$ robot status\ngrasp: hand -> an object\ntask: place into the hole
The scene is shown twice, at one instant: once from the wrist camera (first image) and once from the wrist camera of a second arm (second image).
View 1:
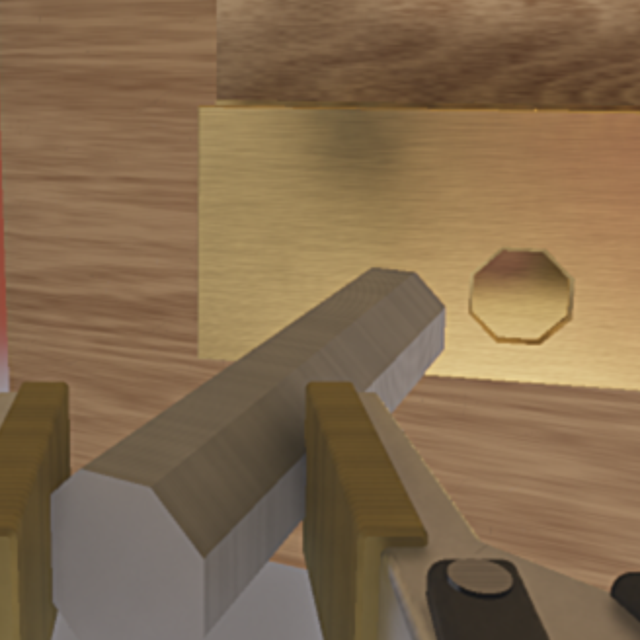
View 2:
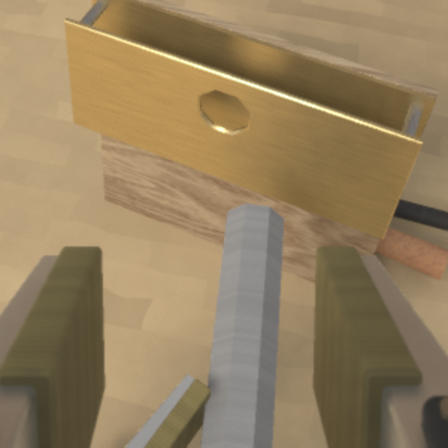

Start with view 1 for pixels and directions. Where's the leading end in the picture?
(392, 320)

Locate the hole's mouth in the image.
(520, 296)

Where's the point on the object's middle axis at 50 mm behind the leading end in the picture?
(289, 413)

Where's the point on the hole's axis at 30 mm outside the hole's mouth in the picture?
(540, 337)

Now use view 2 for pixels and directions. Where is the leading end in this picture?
(254, 221)

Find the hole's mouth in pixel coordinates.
(223, 112)

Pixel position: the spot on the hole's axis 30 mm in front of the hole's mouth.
(193, 167)

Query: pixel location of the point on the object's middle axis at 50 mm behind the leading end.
(243, 354)

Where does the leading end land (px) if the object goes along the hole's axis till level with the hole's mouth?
(290, 144)

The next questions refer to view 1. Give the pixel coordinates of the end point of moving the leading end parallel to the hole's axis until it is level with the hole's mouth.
(392, 271)

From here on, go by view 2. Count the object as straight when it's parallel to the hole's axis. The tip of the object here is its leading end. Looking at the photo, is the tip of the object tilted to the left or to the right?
To the left.

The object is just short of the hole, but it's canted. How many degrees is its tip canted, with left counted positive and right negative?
+16°

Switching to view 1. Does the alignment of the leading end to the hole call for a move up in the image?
No
